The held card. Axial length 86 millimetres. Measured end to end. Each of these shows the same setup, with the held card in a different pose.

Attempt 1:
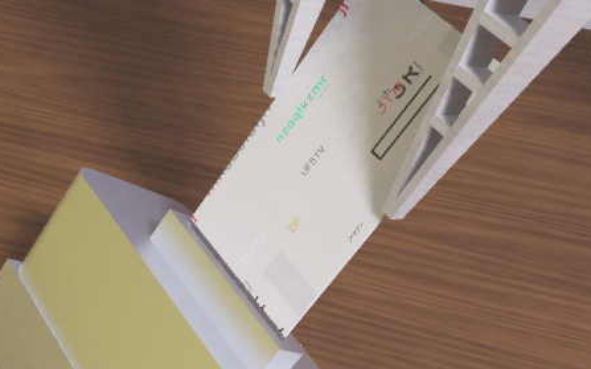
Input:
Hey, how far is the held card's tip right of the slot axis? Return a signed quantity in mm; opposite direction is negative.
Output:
0.0
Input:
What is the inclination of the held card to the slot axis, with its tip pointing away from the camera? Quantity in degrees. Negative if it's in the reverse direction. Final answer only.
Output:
0
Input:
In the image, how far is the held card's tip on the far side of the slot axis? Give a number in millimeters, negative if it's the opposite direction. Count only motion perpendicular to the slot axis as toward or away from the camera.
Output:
0.0
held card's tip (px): (235, 274)
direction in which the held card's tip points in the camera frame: [-0.58, 0.71, 0.41]

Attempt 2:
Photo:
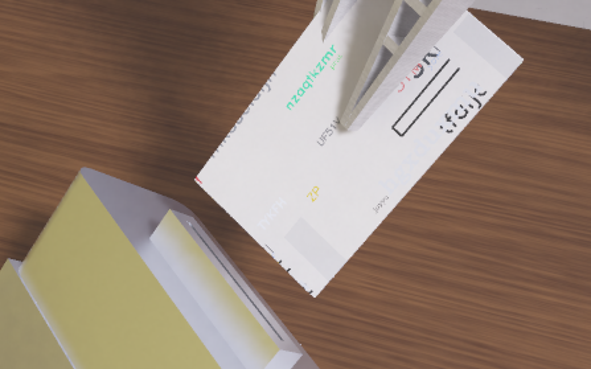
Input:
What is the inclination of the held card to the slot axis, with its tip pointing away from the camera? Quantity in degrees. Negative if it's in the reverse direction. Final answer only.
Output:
1
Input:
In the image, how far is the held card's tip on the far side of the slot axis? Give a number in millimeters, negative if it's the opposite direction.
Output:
21.0
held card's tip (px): (253, 238)
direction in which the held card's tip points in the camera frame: [-0.60, 0.68, 0.42]

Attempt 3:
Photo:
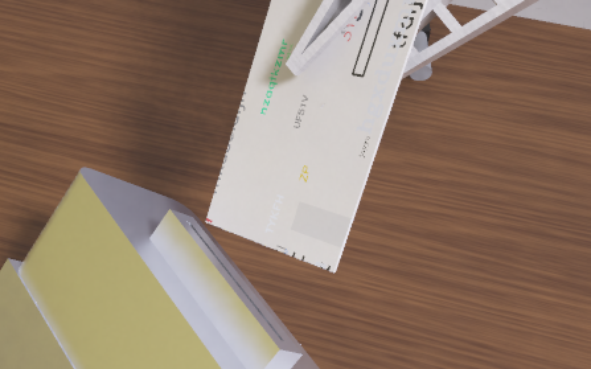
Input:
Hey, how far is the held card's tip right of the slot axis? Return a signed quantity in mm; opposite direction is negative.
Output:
2.0
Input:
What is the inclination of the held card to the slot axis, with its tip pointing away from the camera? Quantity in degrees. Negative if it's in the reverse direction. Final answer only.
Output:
-11
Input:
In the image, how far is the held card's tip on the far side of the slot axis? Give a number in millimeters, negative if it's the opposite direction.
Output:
7.5
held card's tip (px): (265, 246)
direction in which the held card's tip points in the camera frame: [-0.29, 0.92, 0.25]

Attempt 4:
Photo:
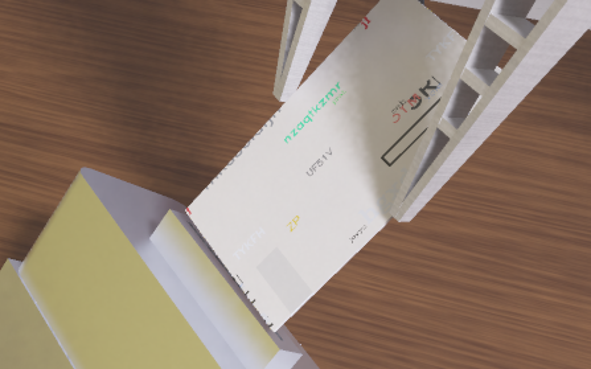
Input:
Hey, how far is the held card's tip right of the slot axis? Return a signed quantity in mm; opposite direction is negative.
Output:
-3.1
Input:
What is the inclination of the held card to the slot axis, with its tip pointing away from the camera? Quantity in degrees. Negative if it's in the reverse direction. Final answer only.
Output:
-6
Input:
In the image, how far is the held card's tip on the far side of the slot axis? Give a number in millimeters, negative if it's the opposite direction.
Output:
-3.8
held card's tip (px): (226, 268)
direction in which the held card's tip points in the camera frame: [-0.69, 0.66, 0.30]

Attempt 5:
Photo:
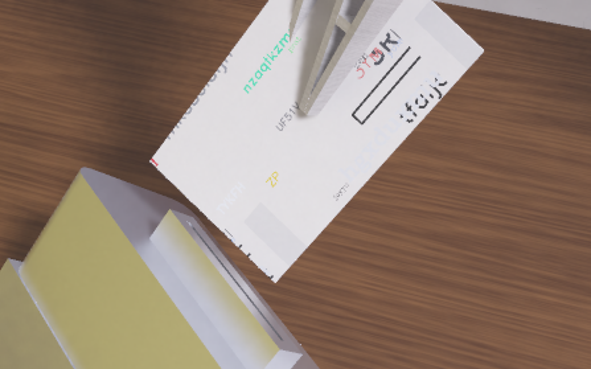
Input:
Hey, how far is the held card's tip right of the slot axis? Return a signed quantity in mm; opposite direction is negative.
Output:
-14.9
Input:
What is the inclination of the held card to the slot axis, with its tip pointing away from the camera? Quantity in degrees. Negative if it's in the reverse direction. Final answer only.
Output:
3
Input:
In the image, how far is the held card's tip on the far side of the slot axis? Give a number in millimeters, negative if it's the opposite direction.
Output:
18.7
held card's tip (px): (212, 222)
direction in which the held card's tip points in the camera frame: [-0.61, 0.65, 0.45]

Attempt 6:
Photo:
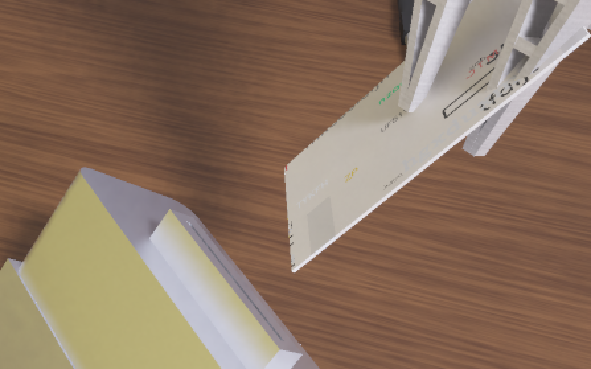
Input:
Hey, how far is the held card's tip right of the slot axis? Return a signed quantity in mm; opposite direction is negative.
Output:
1.9
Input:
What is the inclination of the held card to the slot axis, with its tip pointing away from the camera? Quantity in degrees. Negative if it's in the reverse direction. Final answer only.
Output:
7
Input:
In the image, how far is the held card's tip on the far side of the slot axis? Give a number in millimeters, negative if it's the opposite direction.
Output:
2.5
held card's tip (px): (288, 216)
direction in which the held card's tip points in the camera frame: [-0.70, 0.51, 0.50]

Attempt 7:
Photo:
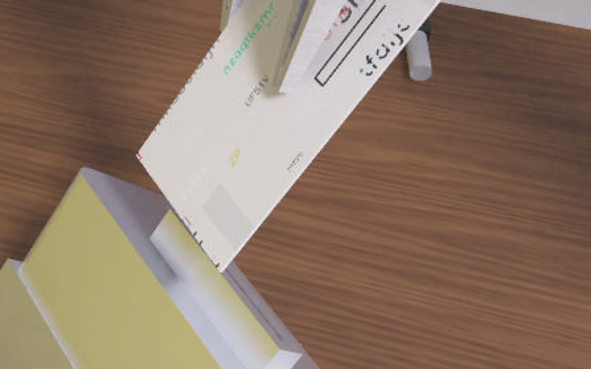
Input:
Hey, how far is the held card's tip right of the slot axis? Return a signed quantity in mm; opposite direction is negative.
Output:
-24.3
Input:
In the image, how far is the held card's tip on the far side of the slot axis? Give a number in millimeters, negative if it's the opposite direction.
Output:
-5.2
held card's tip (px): (176, 211)
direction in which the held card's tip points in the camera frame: [-0.60, 0.69, 0.40]

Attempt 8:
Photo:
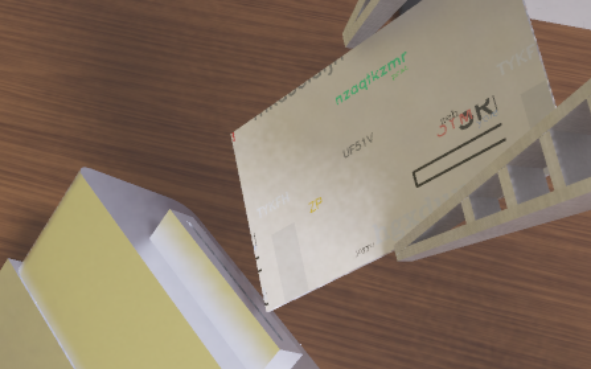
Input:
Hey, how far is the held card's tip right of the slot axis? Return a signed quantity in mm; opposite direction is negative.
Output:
-6.2
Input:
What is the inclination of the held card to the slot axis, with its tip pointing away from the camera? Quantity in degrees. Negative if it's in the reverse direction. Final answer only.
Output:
22
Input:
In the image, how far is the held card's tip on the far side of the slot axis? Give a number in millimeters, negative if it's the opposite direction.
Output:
-6.4
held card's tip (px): (248, 221)
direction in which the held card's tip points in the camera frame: [-0.70, 0.29, 0.65]
